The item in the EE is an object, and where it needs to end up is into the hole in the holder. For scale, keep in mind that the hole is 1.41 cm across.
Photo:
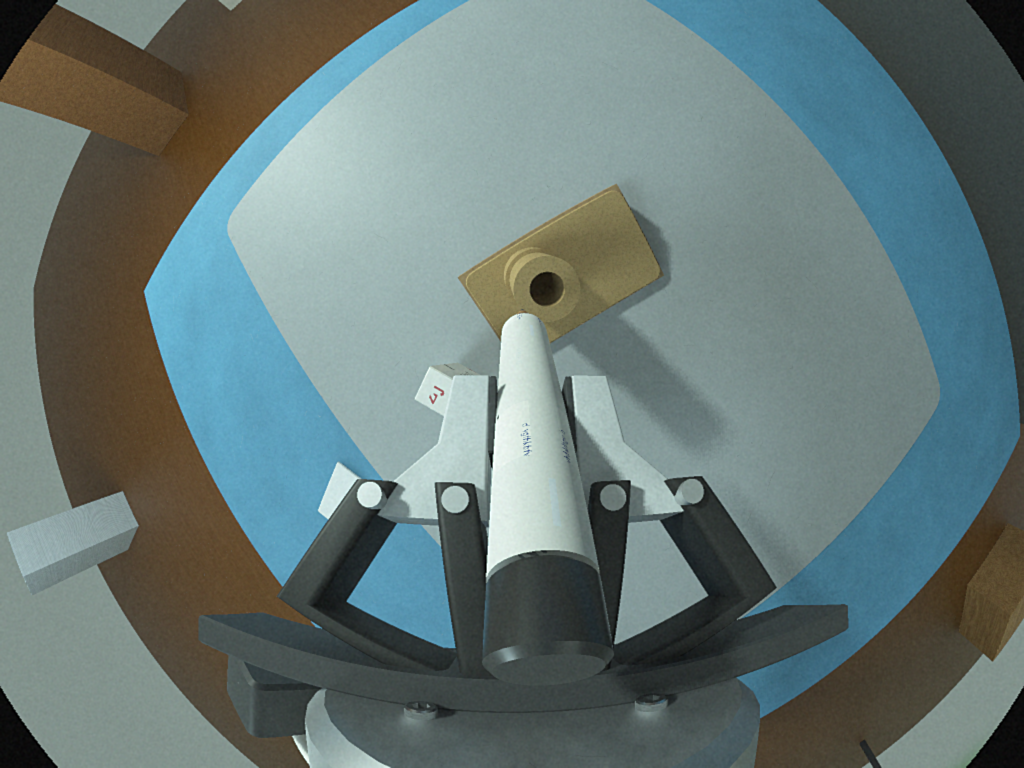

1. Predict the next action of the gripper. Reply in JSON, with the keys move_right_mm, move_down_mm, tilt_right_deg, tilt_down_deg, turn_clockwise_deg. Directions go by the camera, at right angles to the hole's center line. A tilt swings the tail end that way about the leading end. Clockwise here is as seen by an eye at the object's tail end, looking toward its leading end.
{"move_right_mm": 10.7, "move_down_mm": -6.5, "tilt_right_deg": 3, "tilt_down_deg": -6, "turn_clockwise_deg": 0}
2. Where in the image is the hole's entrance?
(547, 289)
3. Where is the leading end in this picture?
(522, 310)
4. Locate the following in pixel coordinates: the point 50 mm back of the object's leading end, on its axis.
(527, 371)
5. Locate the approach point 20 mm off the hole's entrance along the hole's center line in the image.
(555, 297)
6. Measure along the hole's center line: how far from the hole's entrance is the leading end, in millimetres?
Unclear from nearly end-on: about 0 to 16 mm. A side view would help.
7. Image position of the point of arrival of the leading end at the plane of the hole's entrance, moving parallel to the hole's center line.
(520, 305)
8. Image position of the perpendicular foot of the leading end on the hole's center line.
(551, 293)
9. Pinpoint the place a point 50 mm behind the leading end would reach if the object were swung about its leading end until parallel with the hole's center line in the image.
(539, 352)
